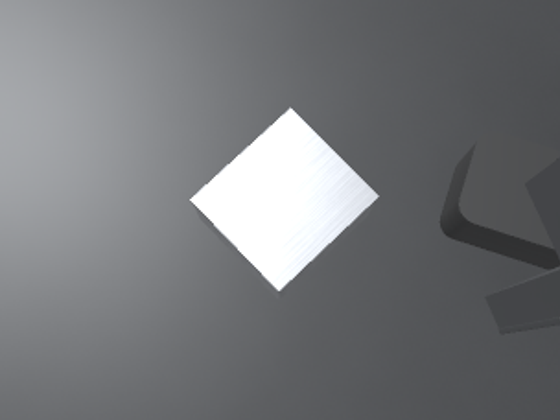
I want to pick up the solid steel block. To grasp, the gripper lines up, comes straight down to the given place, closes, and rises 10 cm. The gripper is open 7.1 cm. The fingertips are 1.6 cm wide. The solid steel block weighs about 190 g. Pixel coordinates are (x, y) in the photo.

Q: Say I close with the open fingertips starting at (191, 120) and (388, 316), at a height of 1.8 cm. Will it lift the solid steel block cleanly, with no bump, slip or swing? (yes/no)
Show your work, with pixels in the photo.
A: Way in: clear.
The fingers overlap it by 0.3 cm from their tips.
Width at the pads: 3.1 cm
Once gripped, the pads press on it head-on.
Weight: about 190 g
Center of mass: (284, 208), 0.2 cm horizontally from the middle of where it's gripped
The pads can hold that.
Answer: yes
